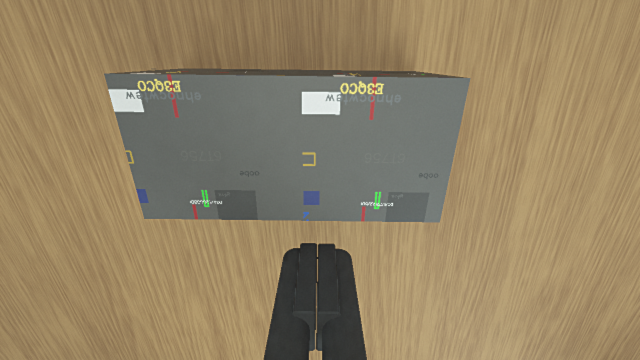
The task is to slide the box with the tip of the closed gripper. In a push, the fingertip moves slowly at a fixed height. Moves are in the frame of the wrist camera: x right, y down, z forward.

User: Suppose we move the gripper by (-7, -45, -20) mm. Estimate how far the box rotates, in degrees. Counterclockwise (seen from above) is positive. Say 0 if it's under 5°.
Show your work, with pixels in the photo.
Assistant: The push goes from (317, 259) to (299, 152).
In the photo, it goes mostly up.
The center of mass is at (296, 135).
The push's line passes through the center of mass.
Pushing up, through the center of mass, slides it with almost no turn.
Answer: 0

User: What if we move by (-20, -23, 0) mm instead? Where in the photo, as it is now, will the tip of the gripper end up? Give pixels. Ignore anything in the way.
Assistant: (272, 206)

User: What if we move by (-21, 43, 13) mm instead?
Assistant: (275, 341)

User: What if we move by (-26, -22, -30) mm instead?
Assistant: (238, 218)

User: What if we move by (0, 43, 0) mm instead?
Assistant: (317, 358)

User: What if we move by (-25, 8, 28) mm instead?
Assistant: (270, 260)
